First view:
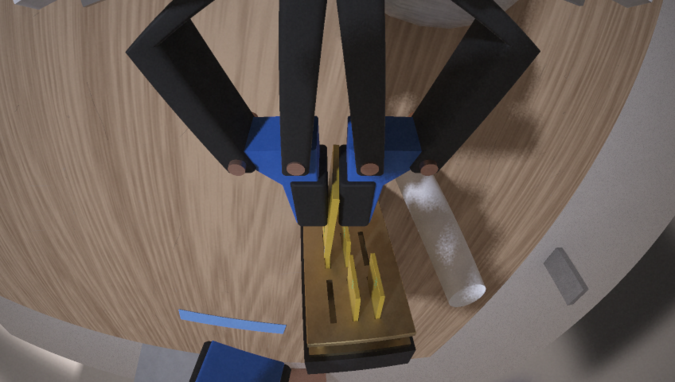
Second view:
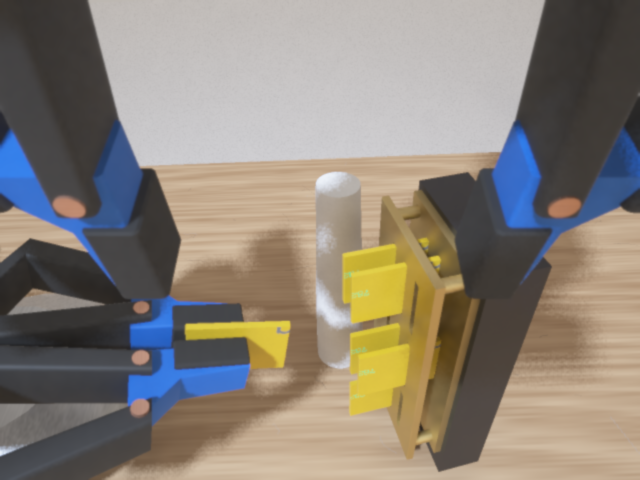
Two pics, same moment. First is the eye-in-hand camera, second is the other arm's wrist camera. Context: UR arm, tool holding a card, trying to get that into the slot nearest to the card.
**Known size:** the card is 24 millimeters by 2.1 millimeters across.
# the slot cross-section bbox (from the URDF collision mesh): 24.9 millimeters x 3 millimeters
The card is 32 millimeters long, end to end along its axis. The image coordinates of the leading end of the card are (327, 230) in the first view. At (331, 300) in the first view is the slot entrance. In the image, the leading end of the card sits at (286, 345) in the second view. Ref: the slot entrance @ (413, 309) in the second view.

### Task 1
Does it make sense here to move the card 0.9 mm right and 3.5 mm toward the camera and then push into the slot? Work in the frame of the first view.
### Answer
No. Tilt the card's tail end 5.5° left and 9.2° away from the camera, pivoting on its leading end. Roll it 5.1° counterclockwise, as seen from its tail end. Then make that move, and push it straight in.
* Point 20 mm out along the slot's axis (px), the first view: (330, 276)
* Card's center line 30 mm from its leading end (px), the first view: (335, 174)
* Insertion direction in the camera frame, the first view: [0.00, 0.79, 0.62]
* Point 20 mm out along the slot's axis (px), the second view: (357, 321)
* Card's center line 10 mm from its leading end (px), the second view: (256, 346)
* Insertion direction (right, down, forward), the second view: [0.97, -0.18, 0.16]
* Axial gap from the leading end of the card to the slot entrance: 44.8 mm
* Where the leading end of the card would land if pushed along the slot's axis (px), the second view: (413, 317)
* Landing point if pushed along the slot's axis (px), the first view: (329, 294)
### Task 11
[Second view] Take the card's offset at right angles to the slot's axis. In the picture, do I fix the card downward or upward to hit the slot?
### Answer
Fix it upward in the picture.
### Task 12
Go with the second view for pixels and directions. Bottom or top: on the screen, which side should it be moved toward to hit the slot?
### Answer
top
